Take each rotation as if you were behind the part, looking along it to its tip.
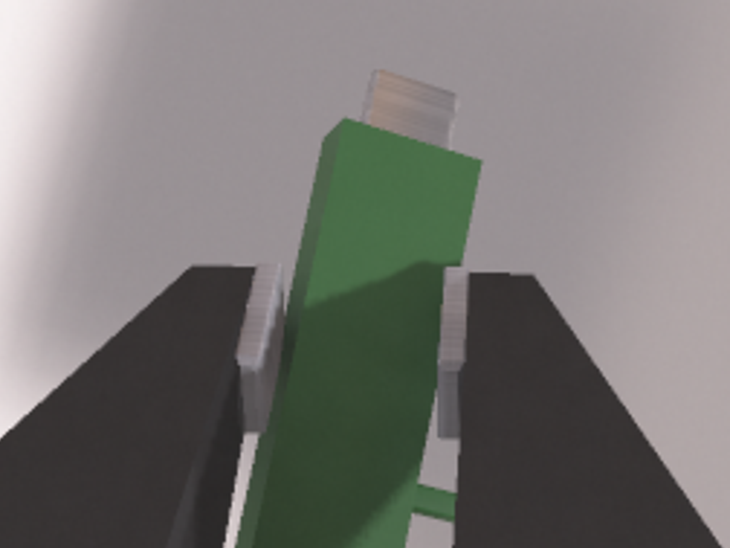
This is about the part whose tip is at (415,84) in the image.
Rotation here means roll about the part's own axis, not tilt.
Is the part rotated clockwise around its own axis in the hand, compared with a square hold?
yes
